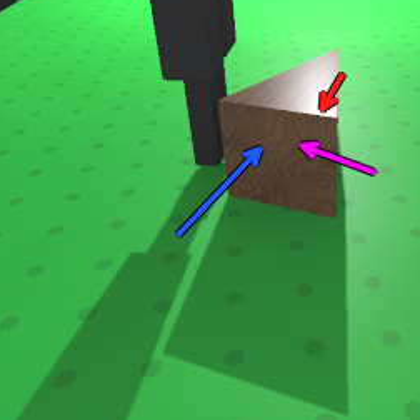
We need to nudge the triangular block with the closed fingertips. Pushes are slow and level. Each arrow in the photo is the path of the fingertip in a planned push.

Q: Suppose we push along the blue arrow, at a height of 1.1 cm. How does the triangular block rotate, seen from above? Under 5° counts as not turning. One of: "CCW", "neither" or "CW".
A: CW
